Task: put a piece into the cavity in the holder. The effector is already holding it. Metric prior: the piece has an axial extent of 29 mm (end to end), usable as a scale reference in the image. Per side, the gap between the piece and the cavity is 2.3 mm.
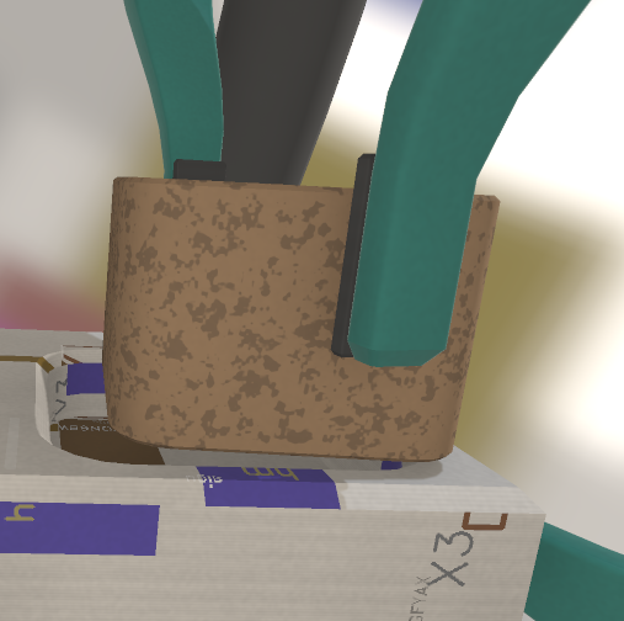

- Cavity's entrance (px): [200, 395]
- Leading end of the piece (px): [248, 397]
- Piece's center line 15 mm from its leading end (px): [260, 291]
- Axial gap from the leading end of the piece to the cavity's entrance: 0.0018 m
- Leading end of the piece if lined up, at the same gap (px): [201, 383]
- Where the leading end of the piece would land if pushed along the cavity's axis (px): [246, 409]
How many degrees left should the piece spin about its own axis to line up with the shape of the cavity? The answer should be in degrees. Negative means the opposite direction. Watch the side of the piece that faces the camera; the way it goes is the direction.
-3.9
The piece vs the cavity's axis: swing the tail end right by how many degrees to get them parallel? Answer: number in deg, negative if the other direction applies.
0.0
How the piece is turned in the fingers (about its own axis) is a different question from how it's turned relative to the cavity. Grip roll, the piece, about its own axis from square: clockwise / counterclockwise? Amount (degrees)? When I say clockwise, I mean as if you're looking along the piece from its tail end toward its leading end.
14.9° clockwise
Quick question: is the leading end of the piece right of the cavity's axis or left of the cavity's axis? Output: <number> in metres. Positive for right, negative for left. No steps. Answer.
0.0066
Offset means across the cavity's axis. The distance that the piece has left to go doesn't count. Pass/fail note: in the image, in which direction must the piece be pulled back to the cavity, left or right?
Left
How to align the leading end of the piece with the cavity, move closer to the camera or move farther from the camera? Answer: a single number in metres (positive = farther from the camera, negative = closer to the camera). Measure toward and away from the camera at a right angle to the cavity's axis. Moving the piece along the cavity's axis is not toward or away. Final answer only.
0.0036
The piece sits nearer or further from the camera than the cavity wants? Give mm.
Nearer, 3.6 mm.
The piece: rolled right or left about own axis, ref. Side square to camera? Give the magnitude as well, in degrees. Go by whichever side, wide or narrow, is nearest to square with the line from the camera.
15.7° right
